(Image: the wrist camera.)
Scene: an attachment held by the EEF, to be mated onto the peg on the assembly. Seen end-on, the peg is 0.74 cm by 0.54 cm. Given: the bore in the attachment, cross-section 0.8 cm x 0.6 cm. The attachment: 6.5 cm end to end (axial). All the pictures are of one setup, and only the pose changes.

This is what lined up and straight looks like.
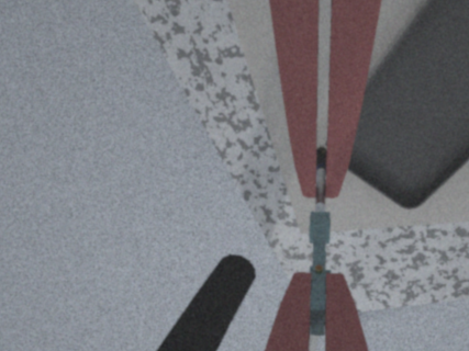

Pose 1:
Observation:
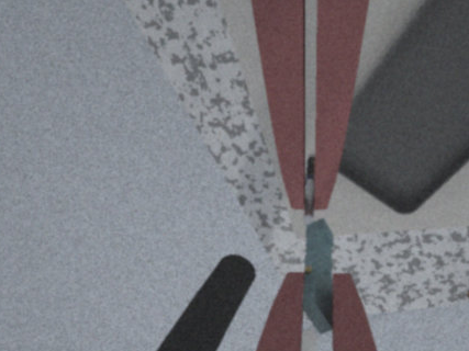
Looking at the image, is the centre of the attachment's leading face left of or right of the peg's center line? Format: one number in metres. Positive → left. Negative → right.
-0.0060
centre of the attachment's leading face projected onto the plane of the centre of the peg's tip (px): [320, 223]
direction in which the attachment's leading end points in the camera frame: [0.01, -0.51, 0.86]

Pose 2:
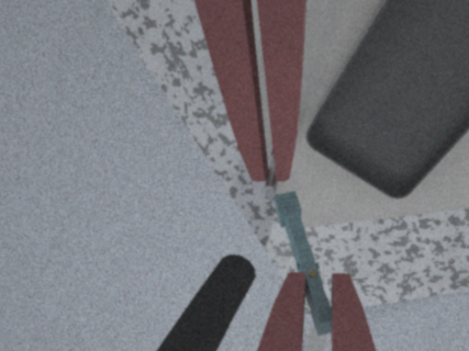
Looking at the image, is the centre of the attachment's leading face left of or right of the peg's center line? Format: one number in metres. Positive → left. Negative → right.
-0.0080
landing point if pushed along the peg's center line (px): [286, 193]
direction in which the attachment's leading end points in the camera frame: [-0.29, -0.80, 0.52]

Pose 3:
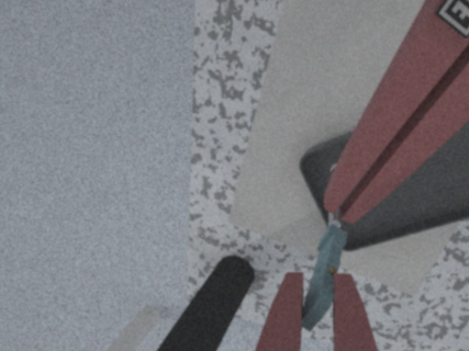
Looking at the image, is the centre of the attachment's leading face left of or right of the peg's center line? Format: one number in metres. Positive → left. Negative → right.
+0.0002
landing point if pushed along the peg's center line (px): [334, 226]
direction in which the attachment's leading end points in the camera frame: [0.14, -0.44, 0.89]

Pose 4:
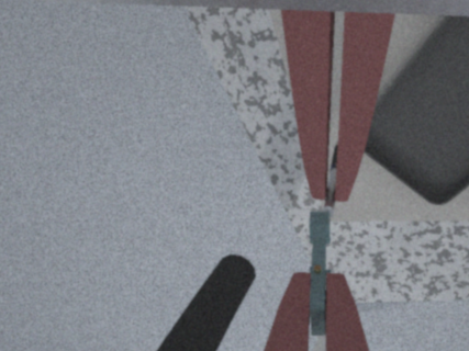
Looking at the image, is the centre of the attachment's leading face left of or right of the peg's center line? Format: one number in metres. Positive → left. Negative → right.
+0.0032
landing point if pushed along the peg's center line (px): [321, 212]
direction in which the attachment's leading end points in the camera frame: [0.01, -0.61, 0.79]

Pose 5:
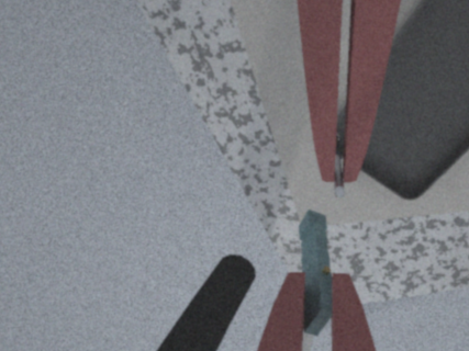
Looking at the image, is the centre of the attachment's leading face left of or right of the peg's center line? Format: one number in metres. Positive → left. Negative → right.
+0.0152
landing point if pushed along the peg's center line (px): [312, 198]
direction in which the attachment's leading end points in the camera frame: [-0.06, -0.61, 0.79]

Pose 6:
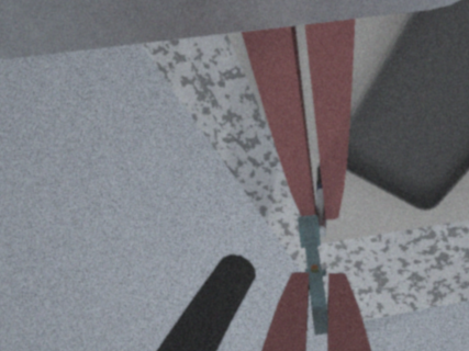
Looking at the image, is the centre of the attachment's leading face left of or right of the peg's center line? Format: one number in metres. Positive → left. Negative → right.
+0.0067
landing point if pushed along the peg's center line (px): [308, 223]
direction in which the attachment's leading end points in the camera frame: [-0.10, -0.56, 0.82]
